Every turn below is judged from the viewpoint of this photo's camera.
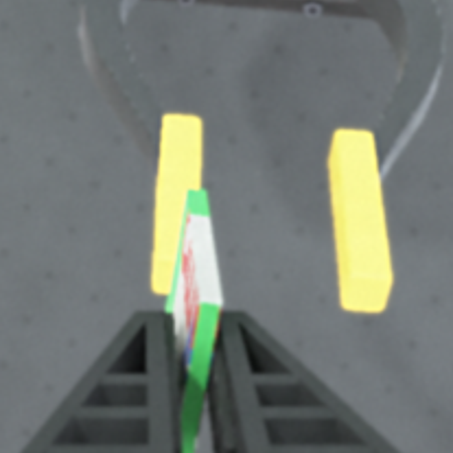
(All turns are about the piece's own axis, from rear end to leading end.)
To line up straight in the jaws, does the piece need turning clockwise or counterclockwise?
counterclockwise
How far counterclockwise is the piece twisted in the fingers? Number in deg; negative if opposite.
-9
